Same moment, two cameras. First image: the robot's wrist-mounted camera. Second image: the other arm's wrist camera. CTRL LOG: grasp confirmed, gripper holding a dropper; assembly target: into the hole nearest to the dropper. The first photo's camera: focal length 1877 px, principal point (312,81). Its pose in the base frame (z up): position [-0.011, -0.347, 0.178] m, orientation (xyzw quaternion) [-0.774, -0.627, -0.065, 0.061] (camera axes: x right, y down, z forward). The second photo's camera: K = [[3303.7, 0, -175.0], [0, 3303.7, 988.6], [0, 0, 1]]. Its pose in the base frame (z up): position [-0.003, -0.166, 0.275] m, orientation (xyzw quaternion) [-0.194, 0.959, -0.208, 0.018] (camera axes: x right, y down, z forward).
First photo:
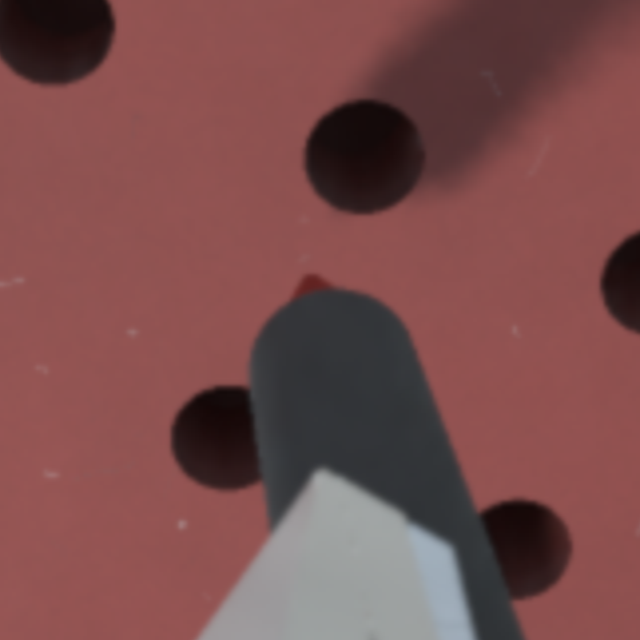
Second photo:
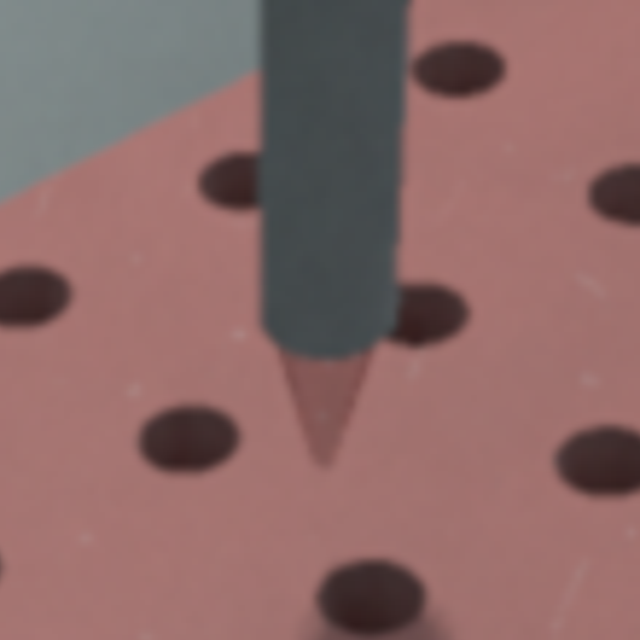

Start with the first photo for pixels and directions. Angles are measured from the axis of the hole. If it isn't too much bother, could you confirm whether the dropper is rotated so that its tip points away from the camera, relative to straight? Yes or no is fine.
Yes

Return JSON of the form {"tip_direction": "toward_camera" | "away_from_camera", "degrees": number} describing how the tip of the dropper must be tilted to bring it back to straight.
{"tip_direction": "toward_camera", "degrees": 2}

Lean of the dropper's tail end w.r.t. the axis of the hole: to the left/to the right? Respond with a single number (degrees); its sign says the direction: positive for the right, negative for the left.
2

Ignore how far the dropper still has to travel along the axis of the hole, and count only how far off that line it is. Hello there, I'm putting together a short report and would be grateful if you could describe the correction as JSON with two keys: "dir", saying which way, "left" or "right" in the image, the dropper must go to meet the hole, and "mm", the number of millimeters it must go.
{"dir": "right", "mm": 5.6}

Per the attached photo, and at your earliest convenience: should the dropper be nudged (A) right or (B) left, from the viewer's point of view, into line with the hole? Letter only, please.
A

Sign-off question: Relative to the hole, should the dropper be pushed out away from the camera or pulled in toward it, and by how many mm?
In toward the camera, 5.8 mm

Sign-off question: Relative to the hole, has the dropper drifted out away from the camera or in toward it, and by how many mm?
Out away from the camera, 5.8 mm
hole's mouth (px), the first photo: (364,157)
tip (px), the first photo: (311,284)
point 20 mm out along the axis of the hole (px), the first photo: (387,251)
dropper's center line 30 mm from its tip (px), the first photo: (355,458)
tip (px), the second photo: (323,460)
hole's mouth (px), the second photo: (371,596)
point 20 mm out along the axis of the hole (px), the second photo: (371,415)
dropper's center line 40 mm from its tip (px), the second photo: (333,71)
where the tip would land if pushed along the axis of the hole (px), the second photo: (324,539)
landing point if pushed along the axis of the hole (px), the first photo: (305,241)
